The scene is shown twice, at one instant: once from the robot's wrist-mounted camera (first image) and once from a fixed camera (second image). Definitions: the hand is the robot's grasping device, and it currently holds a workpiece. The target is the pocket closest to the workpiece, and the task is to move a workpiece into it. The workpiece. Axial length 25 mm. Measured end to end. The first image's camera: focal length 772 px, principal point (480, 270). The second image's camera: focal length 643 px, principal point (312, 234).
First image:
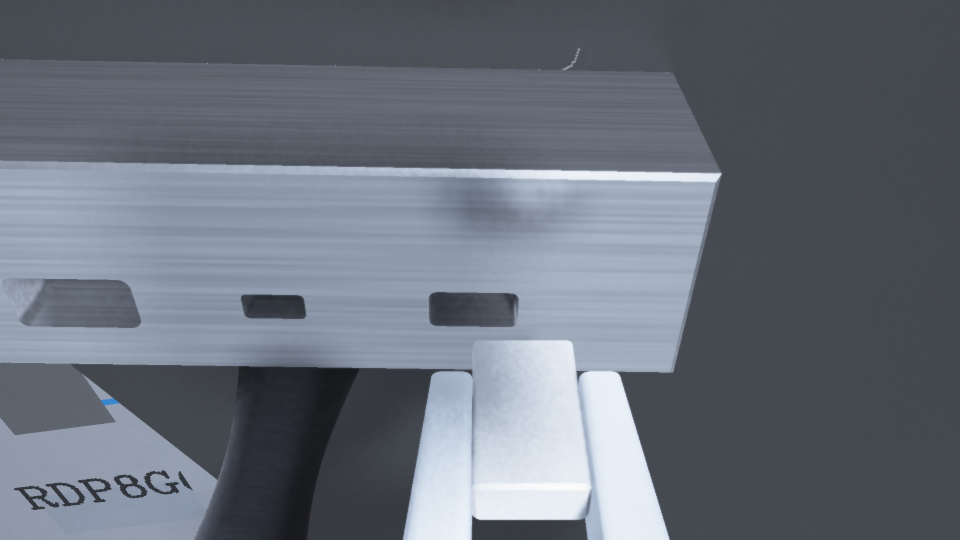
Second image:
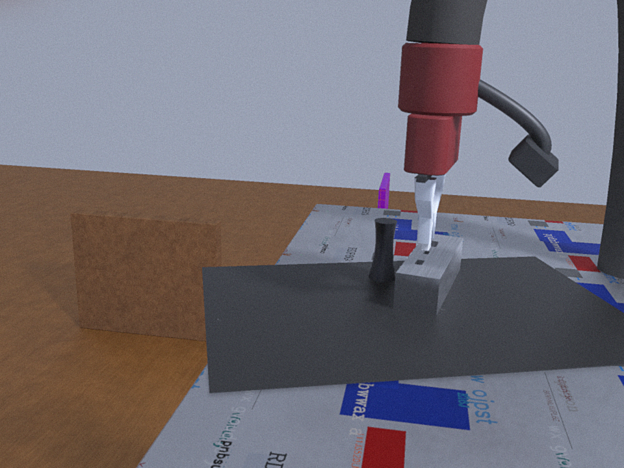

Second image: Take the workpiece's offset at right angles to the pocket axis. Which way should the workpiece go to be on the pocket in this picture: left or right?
left
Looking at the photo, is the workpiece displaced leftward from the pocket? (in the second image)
No
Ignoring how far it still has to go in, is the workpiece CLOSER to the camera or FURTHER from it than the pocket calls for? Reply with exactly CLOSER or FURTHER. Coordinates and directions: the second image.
CLOSER
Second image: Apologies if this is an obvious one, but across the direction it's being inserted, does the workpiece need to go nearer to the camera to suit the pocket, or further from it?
further
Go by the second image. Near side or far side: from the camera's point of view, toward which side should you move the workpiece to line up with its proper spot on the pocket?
Far side
